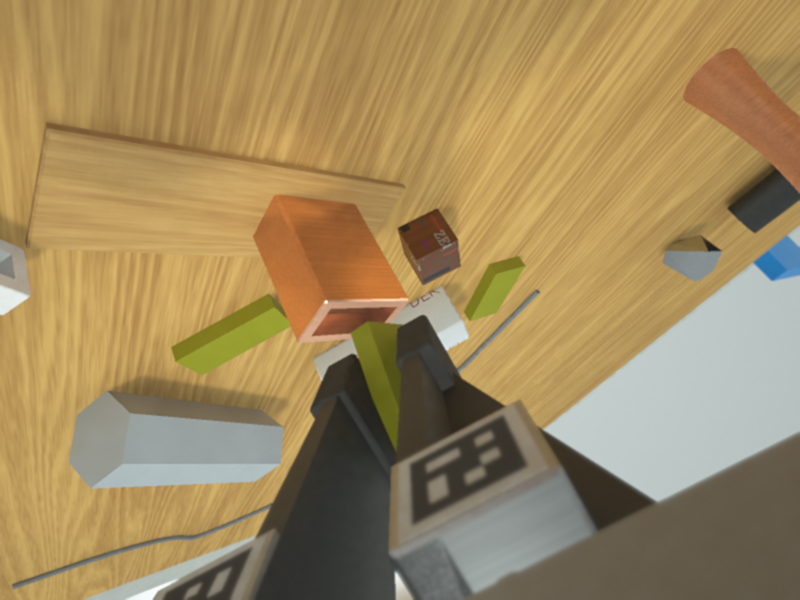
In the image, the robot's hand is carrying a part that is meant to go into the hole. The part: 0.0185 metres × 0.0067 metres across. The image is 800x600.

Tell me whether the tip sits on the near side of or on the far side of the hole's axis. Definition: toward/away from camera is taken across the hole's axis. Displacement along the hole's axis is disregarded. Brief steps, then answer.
Tip at [381, 328], hole at [355, 321]
Gap along the axis ≈ 9.2 mm
Pushed straight in, it lands at [367, 302]
Its miss has a component of 10.8 px to the near side
Scale that way ≈ 1.63 px/mm
Offset = 10.8 / 1.63 = 6.6 mm
So: Near side
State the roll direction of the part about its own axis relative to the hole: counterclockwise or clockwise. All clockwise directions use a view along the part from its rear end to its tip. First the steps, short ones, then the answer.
Across its tip, its midline runs from [373, 334] to [390, 323]
Matched to the hole, that would run from [374, 334] to [388, 323]
So it's rolled about 11° clockwise
So: Clockwise
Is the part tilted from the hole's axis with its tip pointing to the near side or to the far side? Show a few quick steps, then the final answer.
If it were straight, the part would be seen about 64° from end-on
It's seen about 71° from end-on
Its rear end leans 71 - 64 = 7° to the far side, so its tip points to the near side
So: Near side
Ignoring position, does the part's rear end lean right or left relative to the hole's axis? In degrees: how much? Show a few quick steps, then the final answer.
Tip at [381, 328]
10 mm back along its center line: [393, 361]
If it were straight, that would be at [397, 358]
The difference has a component of 4.5 px left
At about 3.74 px/mm, that's 4.5 / 3.74 = 1.2 mm
Its rear end leans asin(1.2 / 10) = 7° that way, so its tip points right
So: 7 deg left
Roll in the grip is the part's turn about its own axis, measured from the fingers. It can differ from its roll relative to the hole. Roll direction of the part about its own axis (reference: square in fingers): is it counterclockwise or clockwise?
Counterclockwise
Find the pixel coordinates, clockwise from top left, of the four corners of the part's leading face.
[350, 333], [367, 321], [410, 324], [393, 335]
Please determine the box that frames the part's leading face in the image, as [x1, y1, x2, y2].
[350, 321, 410, 335]
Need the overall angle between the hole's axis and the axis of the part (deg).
10
